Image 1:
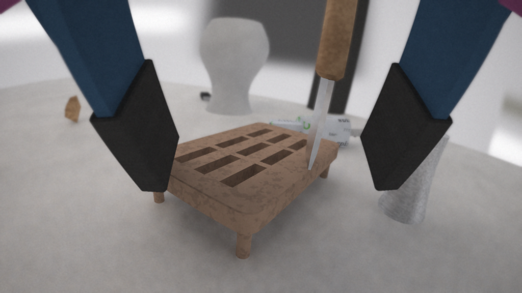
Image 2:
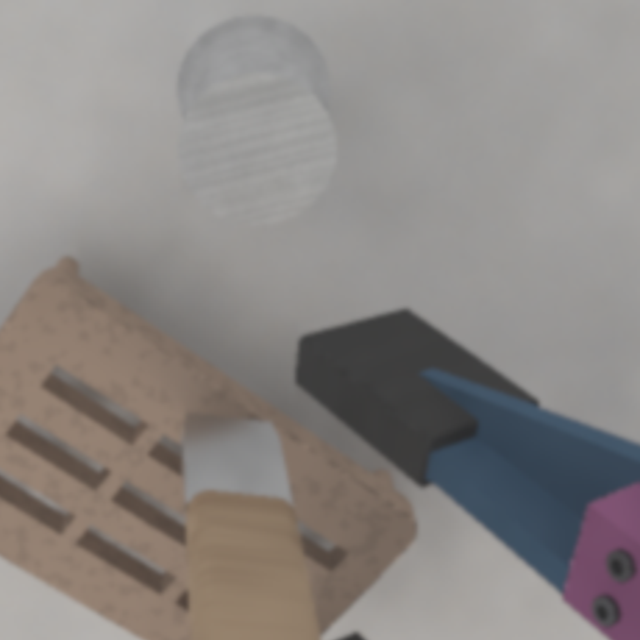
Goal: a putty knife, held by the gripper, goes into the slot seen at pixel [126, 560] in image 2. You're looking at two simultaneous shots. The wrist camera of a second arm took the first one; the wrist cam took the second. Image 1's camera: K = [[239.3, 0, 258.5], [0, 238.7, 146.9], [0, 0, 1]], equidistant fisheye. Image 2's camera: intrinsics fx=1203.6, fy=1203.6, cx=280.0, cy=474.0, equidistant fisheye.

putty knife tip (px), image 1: (307, 161)
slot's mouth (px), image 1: (233, 141)
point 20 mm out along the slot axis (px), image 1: (236, 103)
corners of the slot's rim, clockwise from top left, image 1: (214, 145), (241, 136), (250, 138), (223, 148)
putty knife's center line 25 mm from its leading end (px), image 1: (321, 107)
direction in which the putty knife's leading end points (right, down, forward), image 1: [-0.15, 0.91, 0.39]
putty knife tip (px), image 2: (228, 420)
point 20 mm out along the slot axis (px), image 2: (118, 618)
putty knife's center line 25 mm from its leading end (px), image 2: (235, 479)
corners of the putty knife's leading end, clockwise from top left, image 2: (186, 412), (270, 422), (269, 427), (185, 417)
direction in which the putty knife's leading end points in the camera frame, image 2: [-0.09, -0.46, 0.88]
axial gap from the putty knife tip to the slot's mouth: 1.0 mm
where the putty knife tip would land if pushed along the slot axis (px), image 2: (228, 417)
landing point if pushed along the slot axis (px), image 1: (307, 163)

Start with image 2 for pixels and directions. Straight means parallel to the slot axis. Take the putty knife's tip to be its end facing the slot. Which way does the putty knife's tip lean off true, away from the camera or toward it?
Away

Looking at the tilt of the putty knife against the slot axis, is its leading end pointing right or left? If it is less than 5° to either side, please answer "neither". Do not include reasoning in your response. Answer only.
neither

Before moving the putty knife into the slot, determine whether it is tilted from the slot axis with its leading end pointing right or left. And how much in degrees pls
left, 3°

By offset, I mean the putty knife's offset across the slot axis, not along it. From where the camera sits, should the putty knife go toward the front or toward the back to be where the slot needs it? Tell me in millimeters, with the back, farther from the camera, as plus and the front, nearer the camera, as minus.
+35.7 mm

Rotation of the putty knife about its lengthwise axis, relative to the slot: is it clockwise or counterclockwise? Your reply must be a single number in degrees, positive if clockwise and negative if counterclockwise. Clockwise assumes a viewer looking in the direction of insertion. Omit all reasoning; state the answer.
-28

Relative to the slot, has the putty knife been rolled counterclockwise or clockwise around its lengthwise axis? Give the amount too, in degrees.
counterclockwise, 28°

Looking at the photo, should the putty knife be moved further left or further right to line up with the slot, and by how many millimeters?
Further left, 18.2 mm

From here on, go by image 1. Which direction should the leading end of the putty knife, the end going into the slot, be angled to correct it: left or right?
right

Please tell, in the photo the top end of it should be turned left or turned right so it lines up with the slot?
left
